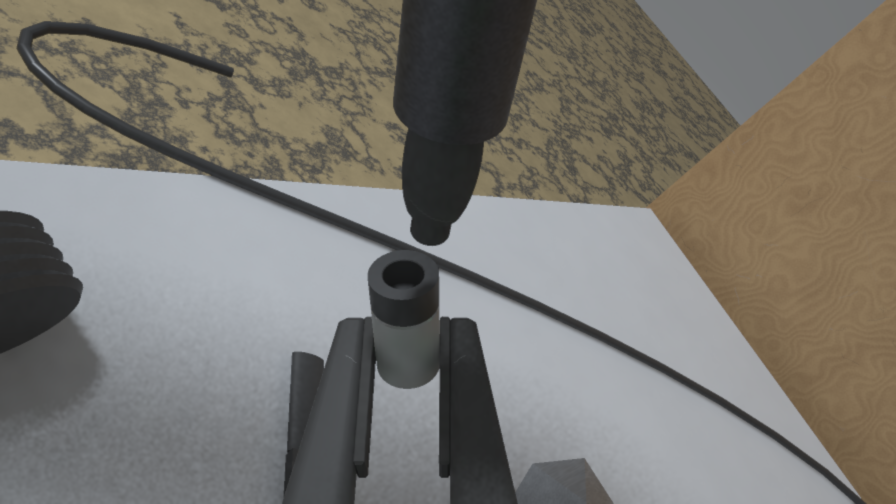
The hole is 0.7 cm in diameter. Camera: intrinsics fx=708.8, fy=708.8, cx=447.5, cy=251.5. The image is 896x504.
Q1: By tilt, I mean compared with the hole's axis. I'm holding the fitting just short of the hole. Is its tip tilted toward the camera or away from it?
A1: Away from the camera.
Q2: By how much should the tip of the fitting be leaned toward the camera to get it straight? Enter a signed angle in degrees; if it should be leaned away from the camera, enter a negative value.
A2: 6°
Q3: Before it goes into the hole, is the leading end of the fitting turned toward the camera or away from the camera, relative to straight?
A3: away
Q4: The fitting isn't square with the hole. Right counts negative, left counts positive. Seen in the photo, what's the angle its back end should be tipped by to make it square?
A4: 8°
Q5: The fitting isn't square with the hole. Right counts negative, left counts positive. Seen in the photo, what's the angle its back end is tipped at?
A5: -8°
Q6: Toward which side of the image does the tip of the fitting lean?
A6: Left
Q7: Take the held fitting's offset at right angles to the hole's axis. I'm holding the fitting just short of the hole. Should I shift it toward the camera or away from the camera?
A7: I should shift it away from the camera.
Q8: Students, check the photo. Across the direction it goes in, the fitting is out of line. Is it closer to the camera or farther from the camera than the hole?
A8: Closer
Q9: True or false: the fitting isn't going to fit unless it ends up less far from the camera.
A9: False
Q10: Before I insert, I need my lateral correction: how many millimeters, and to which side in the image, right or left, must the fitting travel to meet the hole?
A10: 4.5 mm, left
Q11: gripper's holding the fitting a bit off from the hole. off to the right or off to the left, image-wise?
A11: to the right
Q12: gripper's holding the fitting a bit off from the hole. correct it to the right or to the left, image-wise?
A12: to the left
